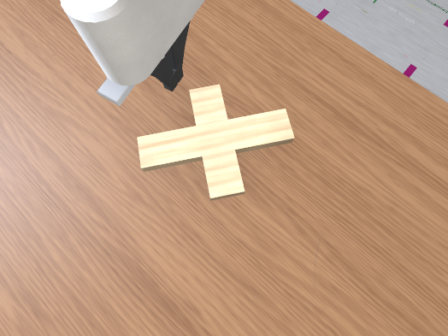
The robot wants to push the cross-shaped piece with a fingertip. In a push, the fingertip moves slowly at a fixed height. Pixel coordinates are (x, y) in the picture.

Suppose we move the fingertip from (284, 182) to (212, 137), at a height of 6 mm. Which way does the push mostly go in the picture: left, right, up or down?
left

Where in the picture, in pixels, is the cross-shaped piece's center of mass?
(215, 139)

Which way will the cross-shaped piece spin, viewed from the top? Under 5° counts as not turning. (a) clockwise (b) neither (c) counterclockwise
b
